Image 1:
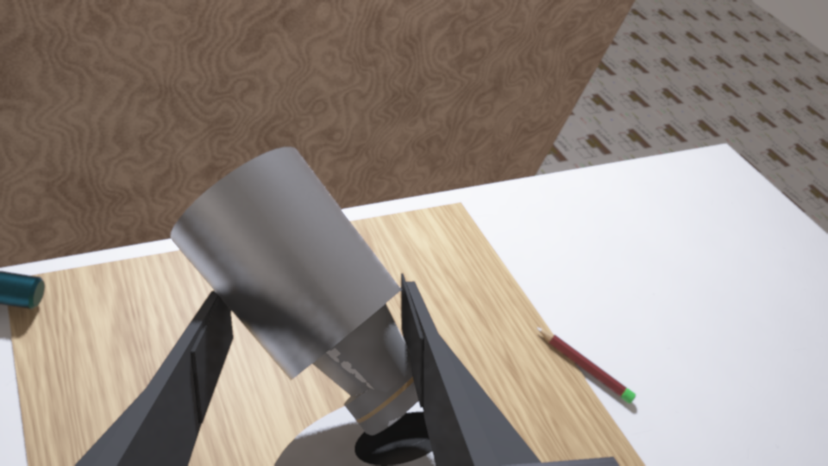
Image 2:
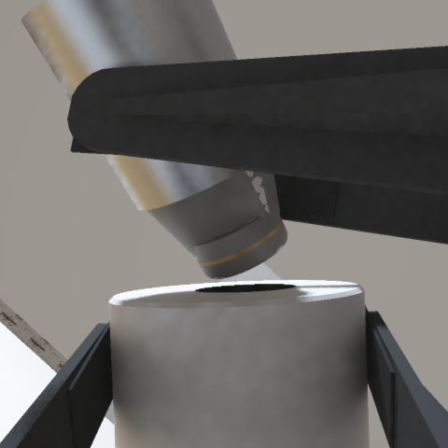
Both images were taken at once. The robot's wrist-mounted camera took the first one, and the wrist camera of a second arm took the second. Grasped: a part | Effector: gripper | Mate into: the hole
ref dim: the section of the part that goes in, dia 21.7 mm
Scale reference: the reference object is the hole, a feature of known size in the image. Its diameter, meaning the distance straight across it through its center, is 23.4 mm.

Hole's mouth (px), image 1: (402, 436)
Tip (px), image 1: (404, 404)
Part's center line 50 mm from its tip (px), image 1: (273, 241)
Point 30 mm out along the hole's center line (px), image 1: (372, 318)
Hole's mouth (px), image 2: (246, 287)
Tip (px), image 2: (247, 255)
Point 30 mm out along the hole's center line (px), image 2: (241, 157)
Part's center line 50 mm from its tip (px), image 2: (142, 51)
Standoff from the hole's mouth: 0.75 cm
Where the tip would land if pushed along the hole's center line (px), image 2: (248, 287)
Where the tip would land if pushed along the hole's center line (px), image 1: (411, 433)
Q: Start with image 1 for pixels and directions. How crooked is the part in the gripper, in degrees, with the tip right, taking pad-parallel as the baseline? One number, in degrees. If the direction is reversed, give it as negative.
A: 36.3
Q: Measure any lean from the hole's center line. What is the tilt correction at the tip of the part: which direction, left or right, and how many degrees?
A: Left, 24.7°
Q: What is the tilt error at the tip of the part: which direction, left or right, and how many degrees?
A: Right, 24.7°
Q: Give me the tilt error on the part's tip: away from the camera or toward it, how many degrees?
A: Toward the camera, 15.9°
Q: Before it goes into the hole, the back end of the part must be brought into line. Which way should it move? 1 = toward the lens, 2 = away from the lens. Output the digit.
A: 1
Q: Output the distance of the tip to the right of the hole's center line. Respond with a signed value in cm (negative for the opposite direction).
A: 0.22
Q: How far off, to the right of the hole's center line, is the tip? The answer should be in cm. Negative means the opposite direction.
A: 0.22
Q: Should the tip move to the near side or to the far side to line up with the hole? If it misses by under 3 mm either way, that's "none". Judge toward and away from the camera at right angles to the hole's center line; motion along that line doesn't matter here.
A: none
